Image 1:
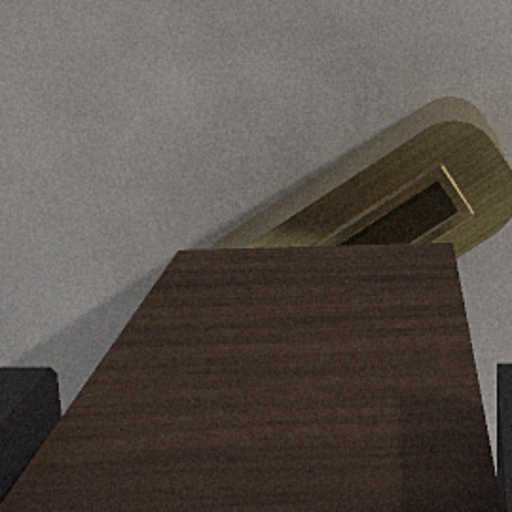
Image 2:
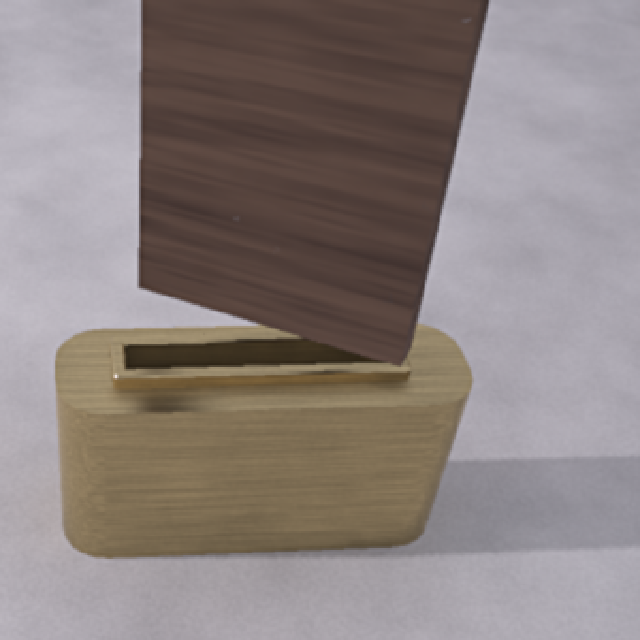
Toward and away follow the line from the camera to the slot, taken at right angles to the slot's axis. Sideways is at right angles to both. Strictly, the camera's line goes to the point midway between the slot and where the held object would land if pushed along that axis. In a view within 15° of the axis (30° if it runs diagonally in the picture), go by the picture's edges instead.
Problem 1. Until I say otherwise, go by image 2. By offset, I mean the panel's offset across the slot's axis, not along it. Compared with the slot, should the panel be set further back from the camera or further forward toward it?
Further back
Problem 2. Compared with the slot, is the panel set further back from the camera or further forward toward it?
Further forward
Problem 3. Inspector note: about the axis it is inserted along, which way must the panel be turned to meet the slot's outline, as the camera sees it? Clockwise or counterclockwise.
counterclockwise
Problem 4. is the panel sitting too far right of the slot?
yes
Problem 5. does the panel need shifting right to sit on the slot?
no
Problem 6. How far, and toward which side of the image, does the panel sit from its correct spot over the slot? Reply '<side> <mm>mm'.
right 0.9mm
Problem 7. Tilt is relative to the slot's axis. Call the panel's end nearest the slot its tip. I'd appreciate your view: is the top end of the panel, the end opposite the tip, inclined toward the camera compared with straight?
No
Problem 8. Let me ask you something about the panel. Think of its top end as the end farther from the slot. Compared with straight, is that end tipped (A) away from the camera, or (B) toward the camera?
A
